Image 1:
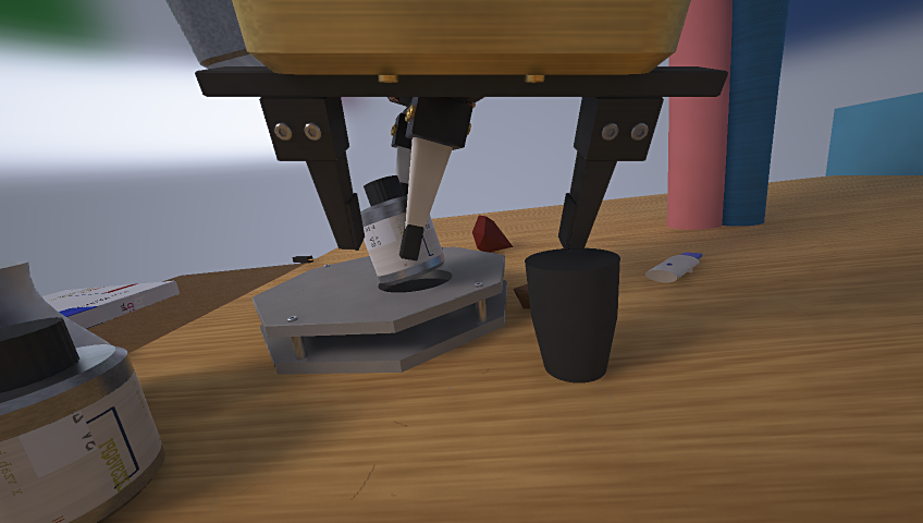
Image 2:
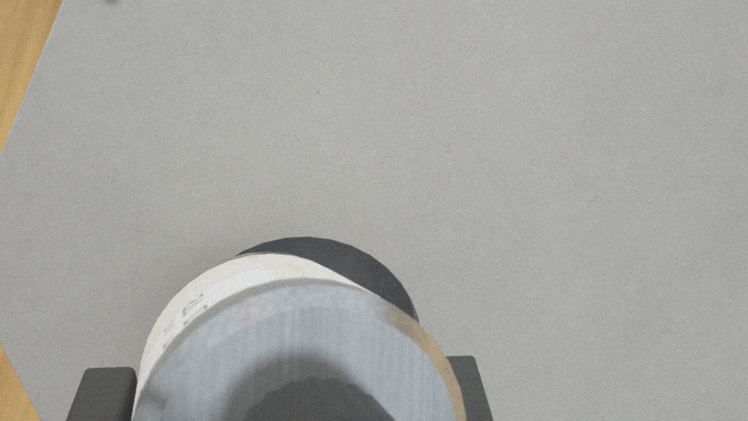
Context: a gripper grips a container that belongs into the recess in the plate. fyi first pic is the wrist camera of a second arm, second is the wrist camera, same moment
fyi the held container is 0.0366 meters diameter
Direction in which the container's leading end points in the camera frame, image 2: [-0.29, -0.04, 0.96]
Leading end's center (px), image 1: (414, 273)

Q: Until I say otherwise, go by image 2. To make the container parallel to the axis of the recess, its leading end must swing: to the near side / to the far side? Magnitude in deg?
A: Near side, 10°
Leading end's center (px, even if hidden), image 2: (262, 365)
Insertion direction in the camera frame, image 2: [-0.14, -0.22, 0.97]
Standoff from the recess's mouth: 5.2 mm
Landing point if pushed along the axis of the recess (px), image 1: (415, 283)

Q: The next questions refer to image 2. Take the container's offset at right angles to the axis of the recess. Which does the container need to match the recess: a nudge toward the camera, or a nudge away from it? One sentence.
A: It needs a nudge away from the camera.

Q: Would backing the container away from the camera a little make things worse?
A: No

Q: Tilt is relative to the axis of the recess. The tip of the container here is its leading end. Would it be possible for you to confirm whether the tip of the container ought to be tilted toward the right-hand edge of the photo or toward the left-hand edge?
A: It ought to be tilted toward the right-hand edge.

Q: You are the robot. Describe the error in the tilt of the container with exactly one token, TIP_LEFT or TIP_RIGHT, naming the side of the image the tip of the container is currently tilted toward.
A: TIP_LEFT
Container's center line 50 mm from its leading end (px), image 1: (381, 183)
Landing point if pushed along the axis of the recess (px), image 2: (263, 351)
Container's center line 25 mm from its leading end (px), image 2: (289, 418)
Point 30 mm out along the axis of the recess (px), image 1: (407, 226)
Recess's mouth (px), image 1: (415, 279)
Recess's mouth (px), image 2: (301, 355)
